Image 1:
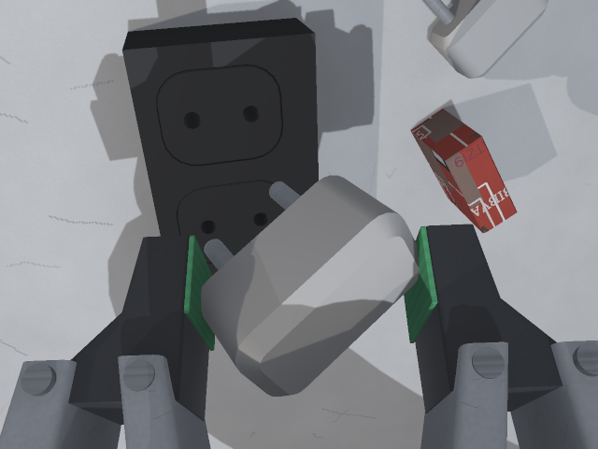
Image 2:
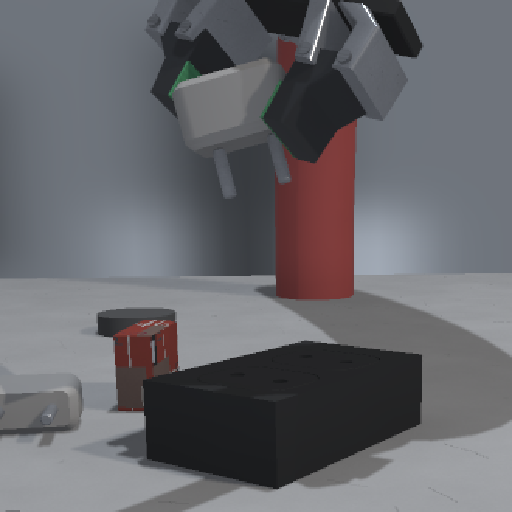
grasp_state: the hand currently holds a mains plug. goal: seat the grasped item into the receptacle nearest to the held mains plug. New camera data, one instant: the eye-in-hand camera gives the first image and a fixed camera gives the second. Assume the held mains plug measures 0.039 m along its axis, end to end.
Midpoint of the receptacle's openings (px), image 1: [222, 117]
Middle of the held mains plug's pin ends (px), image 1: [244, 217]
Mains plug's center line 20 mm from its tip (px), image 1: [289, 262]
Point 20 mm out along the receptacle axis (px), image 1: [228, 139]
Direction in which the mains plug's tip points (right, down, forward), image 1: [-0.51, -0.44, 0.74]
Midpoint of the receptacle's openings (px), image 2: [258, 378]
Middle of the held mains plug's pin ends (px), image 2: [257, 189]
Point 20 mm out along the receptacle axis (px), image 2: [256, 321]
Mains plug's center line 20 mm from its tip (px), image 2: [242, 131]
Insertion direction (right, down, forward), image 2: [-0.01, 0.98, 0.21]
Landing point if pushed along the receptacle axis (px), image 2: [263, 377]
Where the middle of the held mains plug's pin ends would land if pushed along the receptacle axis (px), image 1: [219, 121]

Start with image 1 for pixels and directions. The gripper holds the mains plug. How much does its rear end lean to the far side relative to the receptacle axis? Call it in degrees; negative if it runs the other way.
4

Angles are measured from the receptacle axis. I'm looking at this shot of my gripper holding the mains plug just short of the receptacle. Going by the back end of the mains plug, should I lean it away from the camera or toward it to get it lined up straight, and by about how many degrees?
Toward the camera, 4°

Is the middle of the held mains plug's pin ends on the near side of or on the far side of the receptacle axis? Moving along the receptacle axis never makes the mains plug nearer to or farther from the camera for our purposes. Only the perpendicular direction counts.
Far side

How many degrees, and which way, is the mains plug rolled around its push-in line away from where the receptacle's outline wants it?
29° counterclockwise.

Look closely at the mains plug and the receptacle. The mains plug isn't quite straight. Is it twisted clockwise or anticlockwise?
anticlockwise

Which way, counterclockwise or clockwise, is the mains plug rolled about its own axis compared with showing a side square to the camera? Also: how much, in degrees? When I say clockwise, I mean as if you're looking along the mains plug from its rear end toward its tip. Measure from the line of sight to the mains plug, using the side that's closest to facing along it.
4° clockwise

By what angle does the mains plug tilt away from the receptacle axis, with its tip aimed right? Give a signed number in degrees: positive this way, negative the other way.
-18

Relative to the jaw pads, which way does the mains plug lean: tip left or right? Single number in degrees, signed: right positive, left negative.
-30

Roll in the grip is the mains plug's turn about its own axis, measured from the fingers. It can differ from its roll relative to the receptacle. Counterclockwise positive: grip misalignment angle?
+28°

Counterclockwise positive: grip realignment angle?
-28°
